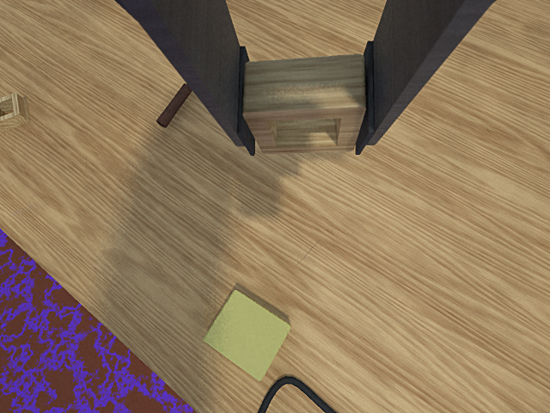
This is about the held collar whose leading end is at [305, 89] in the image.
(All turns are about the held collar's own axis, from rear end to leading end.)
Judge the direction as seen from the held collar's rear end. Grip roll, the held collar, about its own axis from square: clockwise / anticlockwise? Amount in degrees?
3° anticlockwise
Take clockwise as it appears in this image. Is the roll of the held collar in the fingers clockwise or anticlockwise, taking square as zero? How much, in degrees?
3° anticlockwise
